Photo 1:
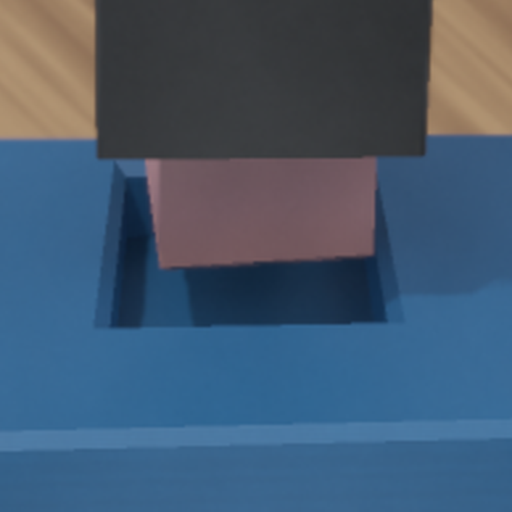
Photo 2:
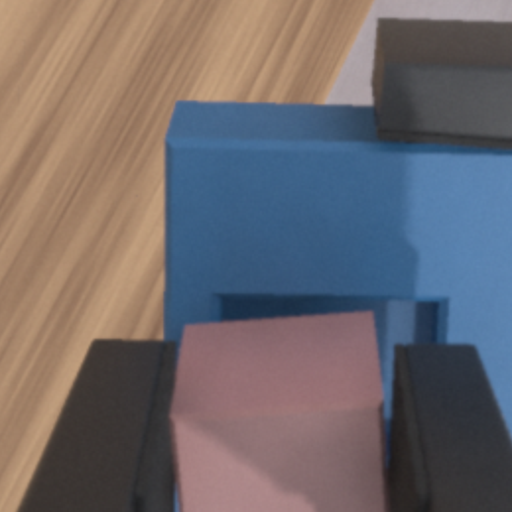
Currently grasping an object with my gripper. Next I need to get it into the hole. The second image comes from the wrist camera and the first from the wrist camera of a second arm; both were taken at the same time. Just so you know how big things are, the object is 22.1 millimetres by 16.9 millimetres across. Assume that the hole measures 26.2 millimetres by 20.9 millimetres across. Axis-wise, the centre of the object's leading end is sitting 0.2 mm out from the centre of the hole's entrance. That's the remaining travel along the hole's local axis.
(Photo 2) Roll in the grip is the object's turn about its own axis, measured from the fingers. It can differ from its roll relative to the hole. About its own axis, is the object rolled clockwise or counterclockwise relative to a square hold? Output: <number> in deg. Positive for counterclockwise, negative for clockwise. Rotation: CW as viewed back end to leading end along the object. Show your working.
Across its leading end, its midline runs from (196, 387) to (371, 373)
Square in the fingers, that would run from (196, 379) to (371, 381)
So it's rolled about 6° counterclockwise
=> 6
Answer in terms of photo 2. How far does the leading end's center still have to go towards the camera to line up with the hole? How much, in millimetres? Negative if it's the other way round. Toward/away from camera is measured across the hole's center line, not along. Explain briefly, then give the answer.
Photo 2: leading end at (284, 380), hole at (327, 383)
Photo 1: leading end at (251, 203), hole at (247, 234)
Let g be the gap along the axis, d the offset away from photo 2's camera, and s the offset to the right in photo 2
s ≈ -5.2 mm
In photo 2 it looks -0.6 mm out along the axis: 0.47 g + 0.88 d + 0.03 s = -0.6
In photo 1 it looks 2.6 mm out along the axis: 0.89 g - 0.03 d - 0.46 s = 2.6
Solving: g = 0.2 mm, d = -0.6 mm
=> -0.6
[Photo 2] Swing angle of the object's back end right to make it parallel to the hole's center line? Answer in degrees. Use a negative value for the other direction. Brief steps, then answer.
Leading end at (284, 380)
20 mm back along its center line: (282, 472)
If it were straight, that would be at (282, 472)
The difference has a component of 0.0 px left
At about 9.49 px/mm, that's 0.0 / 9.49 = 0.0 mm
Its back end leans asin(0.0 / 20) = 0° that way
=> 0
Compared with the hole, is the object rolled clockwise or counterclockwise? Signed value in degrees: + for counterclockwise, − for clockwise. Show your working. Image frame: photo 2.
Across its leading end, its midline runs from (196, 387) to (371, 373)
Matched to the hole, that would run from (196, 379) to (371, 381)
So it's rolled about 6° counterclockwise
=> 6
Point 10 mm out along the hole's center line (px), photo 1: (249, 121)
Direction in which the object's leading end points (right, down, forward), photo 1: [-0.03, 0.97, 0.24]
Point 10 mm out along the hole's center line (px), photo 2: (329, 426)
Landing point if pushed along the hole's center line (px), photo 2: (284, 380)
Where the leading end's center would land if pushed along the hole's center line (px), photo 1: (251, 205)
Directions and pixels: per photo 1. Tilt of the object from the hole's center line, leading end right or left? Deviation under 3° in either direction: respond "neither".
neither
